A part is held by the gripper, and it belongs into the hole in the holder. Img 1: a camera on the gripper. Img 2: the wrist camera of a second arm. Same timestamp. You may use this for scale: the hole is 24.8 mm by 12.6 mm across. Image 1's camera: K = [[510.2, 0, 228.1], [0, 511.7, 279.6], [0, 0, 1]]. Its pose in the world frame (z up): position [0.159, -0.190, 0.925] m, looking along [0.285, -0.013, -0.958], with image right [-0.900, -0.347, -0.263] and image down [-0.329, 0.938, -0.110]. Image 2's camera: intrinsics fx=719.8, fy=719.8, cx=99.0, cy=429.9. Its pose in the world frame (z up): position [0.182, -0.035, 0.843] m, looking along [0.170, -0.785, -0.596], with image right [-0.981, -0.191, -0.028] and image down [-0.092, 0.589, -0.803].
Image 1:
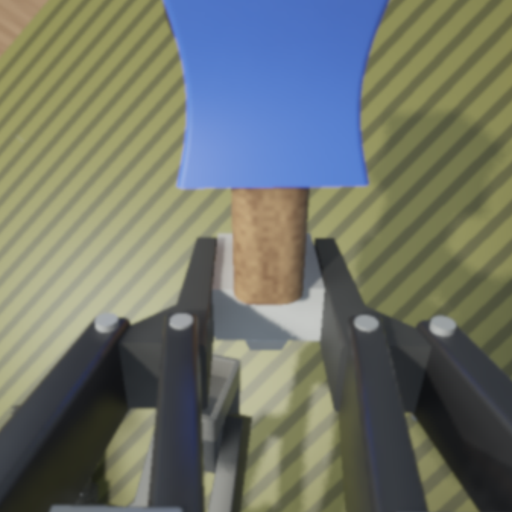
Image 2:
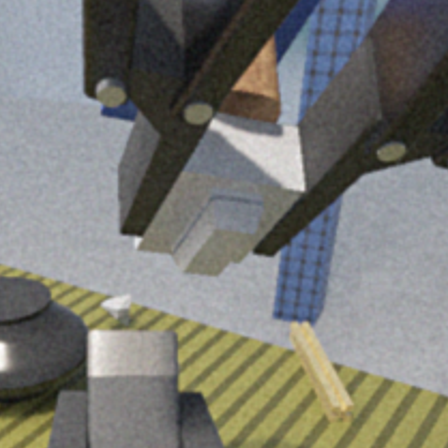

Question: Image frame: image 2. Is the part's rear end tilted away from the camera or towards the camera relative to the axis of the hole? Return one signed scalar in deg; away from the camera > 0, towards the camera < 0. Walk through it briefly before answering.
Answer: Tip at [216, 254]
30 mm back along its center line: [208, 136]
If it were straight, that would be at [210, 136]
The difference has a component of 0.0 px away from the camera
At about 2.99 px/mm, that's 0.0 / 2.99 = 0.0 mm
Its rear end leans asin(0.0 / 30) = 0° that way
=> 0
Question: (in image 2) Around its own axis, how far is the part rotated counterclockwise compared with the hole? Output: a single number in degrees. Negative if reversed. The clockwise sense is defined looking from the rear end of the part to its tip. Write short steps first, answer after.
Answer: Across its tip, its midline runs from [197, 251] to [235, 256]
Matched to the hole, that would run from [196, 254] to [237, 253]
So it's rolled about 15° counterclockwise
=> 15
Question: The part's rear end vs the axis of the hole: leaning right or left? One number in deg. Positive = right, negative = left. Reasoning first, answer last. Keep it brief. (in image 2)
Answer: Tip at [216, 254]
30 mm back along its center line: [208, 136]
If it were straight, that would be at [210, 136]
The difference has a component of 2.3 px left
At about 4.48 px/mm, that's 2.3 / 4.48 = 0.5 mm
Its rear end leans asin(0.5 / 30) = 1° that way, so its tip points right
=> -1
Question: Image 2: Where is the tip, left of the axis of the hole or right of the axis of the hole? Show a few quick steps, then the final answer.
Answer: Tip at [216, 254], hole at [129, 360]
Gap along the axis ≈ 24.8 mm
Pushed straight in, it lands at [222, 361]
Its miss has a component of 92.3 px right
Scale that way ≈ 4.94 px/mm
Offset = 92.3 / 4.94 = 18.7 mm
=> right
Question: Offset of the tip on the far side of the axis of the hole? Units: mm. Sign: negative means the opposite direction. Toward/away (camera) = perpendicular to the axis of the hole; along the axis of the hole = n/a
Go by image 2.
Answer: 2.7
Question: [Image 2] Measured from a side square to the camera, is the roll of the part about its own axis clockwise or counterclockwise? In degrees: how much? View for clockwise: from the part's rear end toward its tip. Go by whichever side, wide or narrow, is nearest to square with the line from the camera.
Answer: counterclockwise, 26°
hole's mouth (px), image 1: [204, 382]
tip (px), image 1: [264, 329]
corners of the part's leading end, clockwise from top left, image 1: [249, 311], [278, 311], [282, 350], [249, 350]
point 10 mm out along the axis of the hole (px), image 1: [203, 358]
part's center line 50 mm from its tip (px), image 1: [267, 157]
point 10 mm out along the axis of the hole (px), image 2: [129, 315]
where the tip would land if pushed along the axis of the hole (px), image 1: [262, 393]
